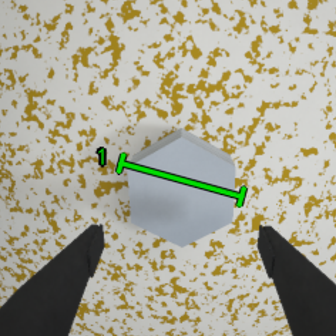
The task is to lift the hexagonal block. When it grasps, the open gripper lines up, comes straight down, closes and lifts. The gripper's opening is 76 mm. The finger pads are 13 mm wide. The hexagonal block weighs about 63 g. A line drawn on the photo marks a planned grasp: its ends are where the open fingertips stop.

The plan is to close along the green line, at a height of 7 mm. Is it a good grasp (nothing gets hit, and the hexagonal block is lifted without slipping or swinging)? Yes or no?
Yes
